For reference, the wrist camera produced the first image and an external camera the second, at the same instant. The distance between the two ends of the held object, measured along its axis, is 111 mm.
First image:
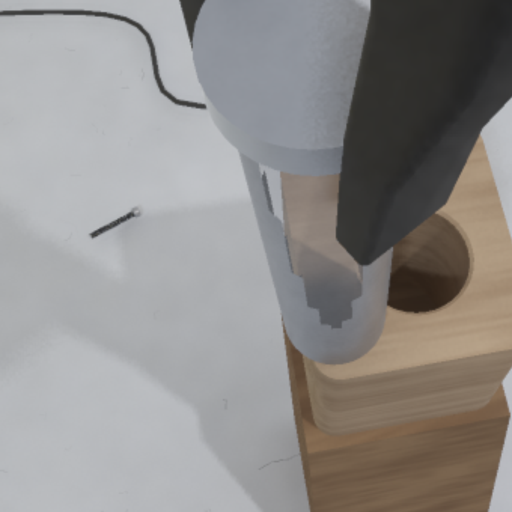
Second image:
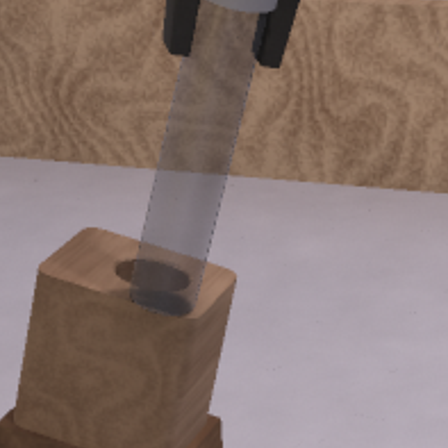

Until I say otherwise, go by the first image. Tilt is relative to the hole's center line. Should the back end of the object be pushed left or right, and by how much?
Right, 2°

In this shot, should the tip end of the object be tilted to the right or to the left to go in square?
It should be tilted to the left.

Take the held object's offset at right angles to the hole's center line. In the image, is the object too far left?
Yes

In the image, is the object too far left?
Yes

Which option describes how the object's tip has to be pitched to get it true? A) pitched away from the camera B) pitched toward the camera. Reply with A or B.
B

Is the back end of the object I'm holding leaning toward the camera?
Yes.

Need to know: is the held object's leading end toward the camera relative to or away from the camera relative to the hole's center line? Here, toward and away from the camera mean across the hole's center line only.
toward

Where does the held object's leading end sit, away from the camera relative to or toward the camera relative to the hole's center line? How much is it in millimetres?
toward, 16.3 mm
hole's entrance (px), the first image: (414, 257)
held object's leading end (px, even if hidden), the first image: (334, 315)
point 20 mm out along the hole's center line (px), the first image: (423, 220)
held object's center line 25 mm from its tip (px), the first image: (331, 280)
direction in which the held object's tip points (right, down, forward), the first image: [0.01, 0.41, 0.91]
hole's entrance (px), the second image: (152, 273)
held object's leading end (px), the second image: (161, 300)
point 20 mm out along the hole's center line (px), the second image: (163, 217)
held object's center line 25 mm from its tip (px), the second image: (178, 231)
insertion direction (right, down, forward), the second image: [-0.21, 0.87, 0.44]
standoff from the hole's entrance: 0.8 mm
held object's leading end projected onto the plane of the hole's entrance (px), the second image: (161, 302)
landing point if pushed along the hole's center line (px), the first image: (334, 316)

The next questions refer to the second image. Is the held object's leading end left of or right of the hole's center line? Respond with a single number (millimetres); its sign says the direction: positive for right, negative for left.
4.5
